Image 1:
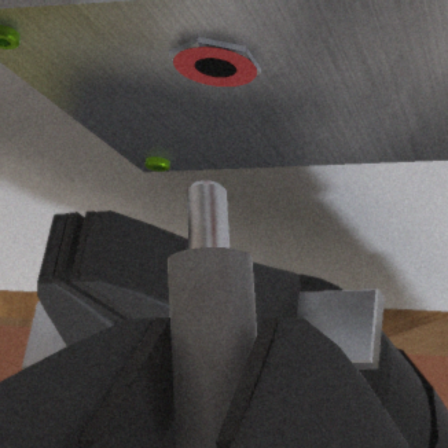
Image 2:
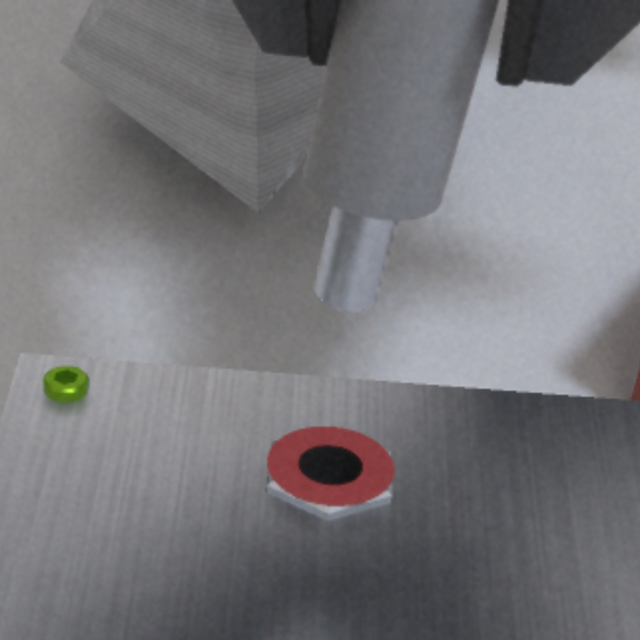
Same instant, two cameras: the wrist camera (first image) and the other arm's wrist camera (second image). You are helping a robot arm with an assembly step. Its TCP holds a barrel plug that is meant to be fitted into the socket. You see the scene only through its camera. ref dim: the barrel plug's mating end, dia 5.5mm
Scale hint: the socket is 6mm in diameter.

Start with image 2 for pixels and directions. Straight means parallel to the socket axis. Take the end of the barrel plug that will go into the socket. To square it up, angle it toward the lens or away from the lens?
Away from the lens
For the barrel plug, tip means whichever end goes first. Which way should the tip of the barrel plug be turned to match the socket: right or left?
Right
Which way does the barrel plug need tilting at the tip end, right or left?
Right
